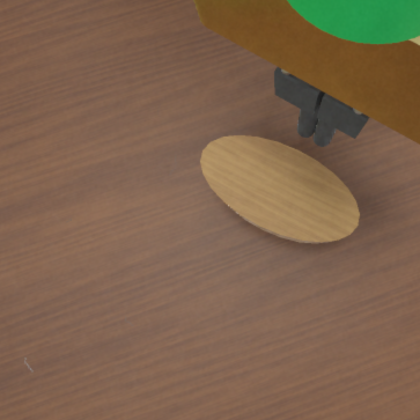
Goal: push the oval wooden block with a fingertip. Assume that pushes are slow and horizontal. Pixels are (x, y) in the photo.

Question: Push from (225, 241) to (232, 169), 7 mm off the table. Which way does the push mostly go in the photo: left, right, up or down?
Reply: up

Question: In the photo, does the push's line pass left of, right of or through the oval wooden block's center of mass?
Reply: Left of it

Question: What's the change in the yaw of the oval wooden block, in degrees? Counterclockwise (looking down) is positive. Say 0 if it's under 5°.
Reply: -31
